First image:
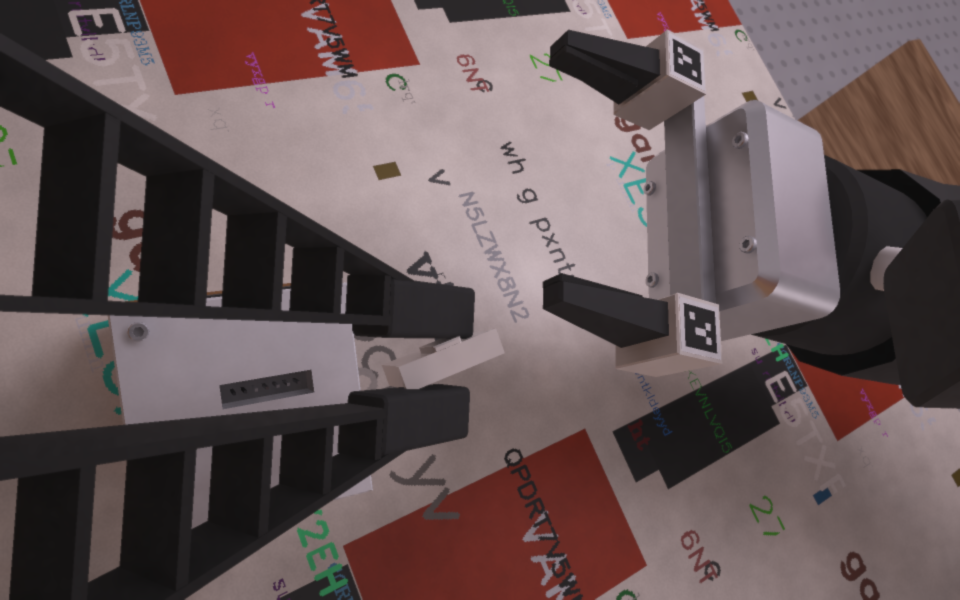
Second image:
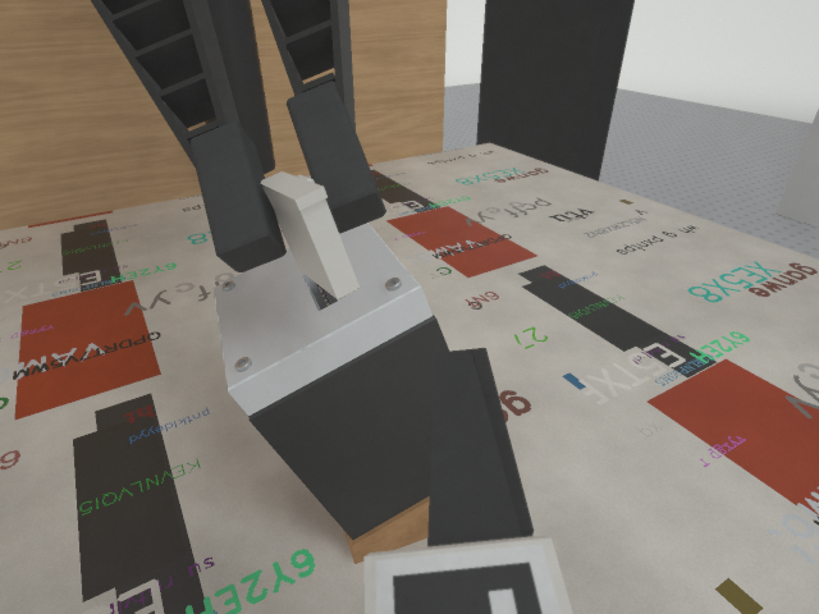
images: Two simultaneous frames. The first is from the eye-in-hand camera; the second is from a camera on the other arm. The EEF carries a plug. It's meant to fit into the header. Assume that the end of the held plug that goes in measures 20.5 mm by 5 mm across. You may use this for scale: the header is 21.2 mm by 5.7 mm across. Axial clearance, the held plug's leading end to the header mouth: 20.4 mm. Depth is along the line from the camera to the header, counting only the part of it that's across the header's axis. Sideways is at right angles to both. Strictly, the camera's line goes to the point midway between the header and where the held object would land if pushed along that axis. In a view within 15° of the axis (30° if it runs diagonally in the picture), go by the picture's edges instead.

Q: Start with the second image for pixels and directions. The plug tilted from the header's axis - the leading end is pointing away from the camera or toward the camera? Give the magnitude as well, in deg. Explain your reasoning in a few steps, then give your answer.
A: If it were straight, the plug would be seen about 60° from end-on
It's seen about 65° from end-on
Its tail end leans 65 - 60 = 5° away from the camera, so its leading end points toward the camera
Final answer: 5 deg toward
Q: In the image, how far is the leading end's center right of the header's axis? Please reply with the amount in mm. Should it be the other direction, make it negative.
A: 2.8
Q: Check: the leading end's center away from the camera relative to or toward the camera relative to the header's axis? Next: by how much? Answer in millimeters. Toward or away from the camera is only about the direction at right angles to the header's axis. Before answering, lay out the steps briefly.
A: Leading end at (328, 279), header at (319, 287)
Gap along the axis ≈ 20.4 mm
Pushed straight in, it lands at (365, 346)
Its miss has a component of 73.3 px toward the camera
Scale that way ≈ 2.22 px/mm
Offset = 73.3 / 2.22 = 33.0 mm
Final answer: 33.0 mm toward
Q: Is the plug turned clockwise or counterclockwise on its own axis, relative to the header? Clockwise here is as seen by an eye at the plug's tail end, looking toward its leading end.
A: counterclockwise
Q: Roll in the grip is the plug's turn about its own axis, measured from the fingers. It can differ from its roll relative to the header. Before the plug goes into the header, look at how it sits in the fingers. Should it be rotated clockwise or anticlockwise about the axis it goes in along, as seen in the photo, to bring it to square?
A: It should be rotated clockwise.
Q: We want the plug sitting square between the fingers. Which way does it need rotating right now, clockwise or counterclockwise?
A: It needs rotating clockwise, by 23°.
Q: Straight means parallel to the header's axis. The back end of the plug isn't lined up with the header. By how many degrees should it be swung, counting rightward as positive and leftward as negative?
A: -5°
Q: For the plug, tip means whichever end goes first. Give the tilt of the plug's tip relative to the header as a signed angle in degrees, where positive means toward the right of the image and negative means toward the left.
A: -5°
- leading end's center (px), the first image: (426, 358)
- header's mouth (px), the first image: (268, 388)
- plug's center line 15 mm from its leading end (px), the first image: (444, 359)
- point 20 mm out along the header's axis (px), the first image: (282, 400)
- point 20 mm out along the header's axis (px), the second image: (285, 228)
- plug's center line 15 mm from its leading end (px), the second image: (300, 213)
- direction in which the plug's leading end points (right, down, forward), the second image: [0.27, 0.80, 0.53]
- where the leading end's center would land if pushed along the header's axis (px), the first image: (397, 352)
